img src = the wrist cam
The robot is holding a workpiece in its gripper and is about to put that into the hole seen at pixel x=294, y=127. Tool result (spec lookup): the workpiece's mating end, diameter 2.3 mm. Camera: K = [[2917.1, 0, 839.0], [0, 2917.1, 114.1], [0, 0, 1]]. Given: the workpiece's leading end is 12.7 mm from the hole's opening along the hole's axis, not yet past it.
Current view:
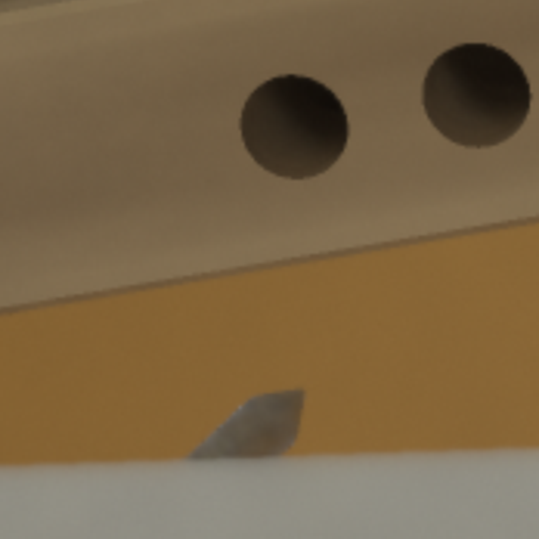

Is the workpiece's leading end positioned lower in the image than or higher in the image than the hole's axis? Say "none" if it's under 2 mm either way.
lower
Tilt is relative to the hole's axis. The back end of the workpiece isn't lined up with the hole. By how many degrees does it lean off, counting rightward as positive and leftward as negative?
-9°
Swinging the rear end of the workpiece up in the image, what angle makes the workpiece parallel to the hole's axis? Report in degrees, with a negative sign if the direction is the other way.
-1
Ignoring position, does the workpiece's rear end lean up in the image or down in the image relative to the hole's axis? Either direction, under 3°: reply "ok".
ok
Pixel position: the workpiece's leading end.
[301, 393]
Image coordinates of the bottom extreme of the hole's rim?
[296, 179]
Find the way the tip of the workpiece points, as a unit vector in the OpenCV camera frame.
[0.17, -0.24, 0.96]
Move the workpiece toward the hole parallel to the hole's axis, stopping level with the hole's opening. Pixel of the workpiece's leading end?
[360, 286]
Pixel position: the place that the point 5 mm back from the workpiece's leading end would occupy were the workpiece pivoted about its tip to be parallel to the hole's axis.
[273, 441]
